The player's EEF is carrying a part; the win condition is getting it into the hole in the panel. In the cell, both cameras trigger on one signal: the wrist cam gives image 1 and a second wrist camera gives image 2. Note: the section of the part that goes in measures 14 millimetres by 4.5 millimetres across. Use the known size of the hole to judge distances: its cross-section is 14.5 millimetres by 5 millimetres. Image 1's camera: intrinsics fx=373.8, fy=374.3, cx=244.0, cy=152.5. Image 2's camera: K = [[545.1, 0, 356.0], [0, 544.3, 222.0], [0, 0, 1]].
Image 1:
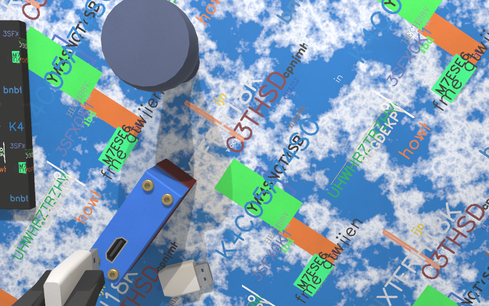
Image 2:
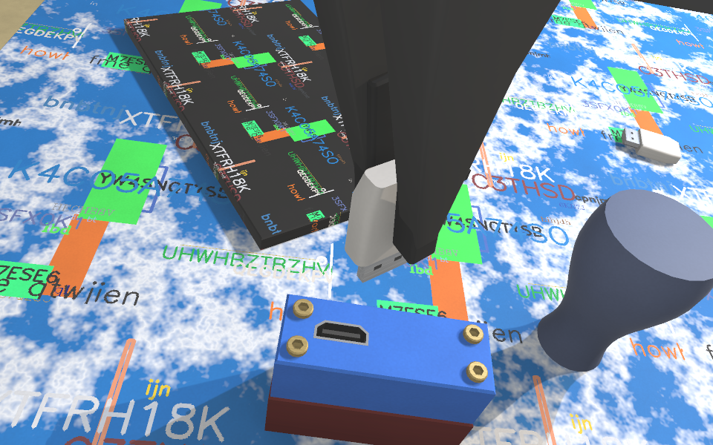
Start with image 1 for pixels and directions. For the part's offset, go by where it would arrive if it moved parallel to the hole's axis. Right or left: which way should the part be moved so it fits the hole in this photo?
left
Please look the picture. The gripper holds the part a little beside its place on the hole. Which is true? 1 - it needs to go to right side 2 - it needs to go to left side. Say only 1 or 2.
2
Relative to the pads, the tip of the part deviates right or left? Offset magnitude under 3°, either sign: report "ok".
Right
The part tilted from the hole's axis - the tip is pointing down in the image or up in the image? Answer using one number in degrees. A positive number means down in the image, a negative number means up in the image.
-3
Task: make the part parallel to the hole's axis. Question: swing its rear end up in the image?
Yes
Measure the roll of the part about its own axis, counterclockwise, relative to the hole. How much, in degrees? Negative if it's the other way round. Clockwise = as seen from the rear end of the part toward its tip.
36
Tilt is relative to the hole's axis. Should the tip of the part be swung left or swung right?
It should be swung left.
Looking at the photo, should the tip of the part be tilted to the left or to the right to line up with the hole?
To the left.
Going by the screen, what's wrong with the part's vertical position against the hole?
It's high
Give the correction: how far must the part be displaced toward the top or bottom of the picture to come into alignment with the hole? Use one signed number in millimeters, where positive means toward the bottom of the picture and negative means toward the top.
+5 mm
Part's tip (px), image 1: (94, 262)
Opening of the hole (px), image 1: (115, 249)
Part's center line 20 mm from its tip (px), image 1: (71, 284)
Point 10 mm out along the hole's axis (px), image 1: (108, 256)
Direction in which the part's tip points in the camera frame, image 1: [0.07, -0.17, 0.98]
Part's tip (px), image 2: (380, 266)
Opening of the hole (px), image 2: (341, 332)
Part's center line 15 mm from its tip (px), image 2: (389, 227)
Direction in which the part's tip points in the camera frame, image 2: [-0.11, 0.68, 0.73]
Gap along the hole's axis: 30 mm
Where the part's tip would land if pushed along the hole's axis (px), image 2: (360, 330)
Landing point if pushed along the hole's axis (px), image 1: (118, 239)
